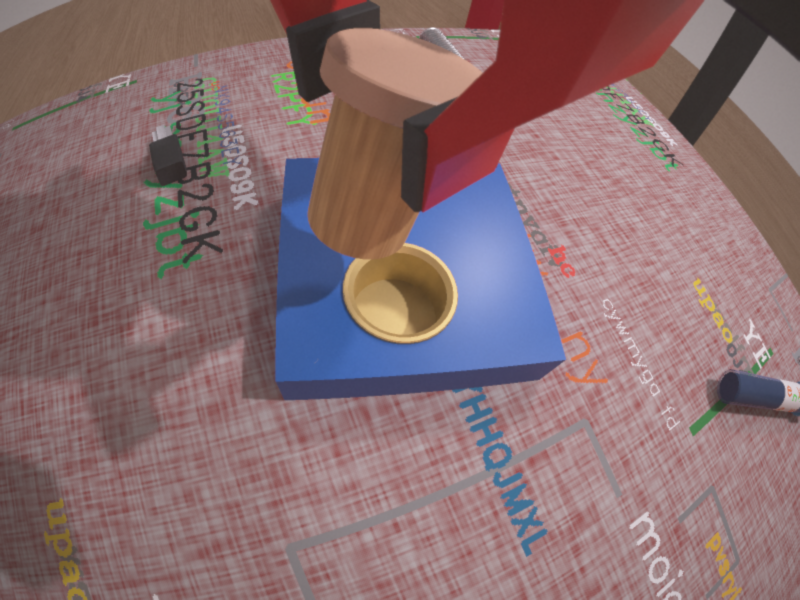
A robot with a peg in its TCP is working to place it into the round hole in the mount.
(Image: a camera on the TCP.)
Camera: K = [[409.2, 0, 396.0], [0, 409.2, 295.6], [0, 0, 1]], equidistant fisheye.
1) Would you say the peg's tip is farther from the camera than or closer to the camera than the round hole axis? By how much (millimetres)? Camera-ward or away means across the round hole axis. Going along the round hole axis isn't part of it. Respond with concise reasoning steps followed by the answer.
Tip at (357, 224), round hole at (401, 288)
Gap along the axis ≈ 28.0 mm
Pushed straight in, it lands at (353, 273)
Its miss has a component of 6.6 px farther from the camera
Scale that way ≈ 2.33 px/mm
Offset = 6.6 / 2.33 = 2.8 mm
=> 2.8 mm farther

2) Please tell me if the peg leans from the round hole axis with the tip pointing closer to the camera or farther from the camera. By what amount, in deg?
8 deg closer

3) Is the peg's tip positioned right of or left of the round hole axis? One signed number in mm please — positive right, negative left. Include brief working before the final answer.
Tip at (357, 224), round hole at (401, 288)
Gap along the axis ≈ 28.0 mm
Pushed straight in, it lands at (353, 273)
Its miss has a component of 50.7 px left
Scale that way ≈ 2.75 px/mm
Offset = 50.7 / 2.75 = 18.4 mm
=> -18.4

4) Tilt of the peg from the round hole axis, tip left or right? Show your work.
Tip at (357, 224)
50 mm back along its center line: (409, 79)
If it were straight, that would be at (371, 83)
The difference has a component of 34.7 px right
At about 4.4 px/mm, that's 34.7 / 4.4 = 7.9 mm
Its top leans asin(7.9 / 50) = 9° that way, so its tip points left
=> left

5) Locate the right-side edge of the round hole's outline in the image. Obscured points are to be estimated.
(448, 296)

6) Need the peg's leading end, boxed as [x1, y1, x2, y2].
[313, 194, 399, 258]

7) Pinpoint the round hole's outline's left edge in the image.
(354, 280)

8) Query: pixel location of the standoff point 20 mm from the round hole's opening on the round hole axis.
(410, 256)

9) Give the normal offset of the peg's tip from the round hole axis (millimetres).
18.6
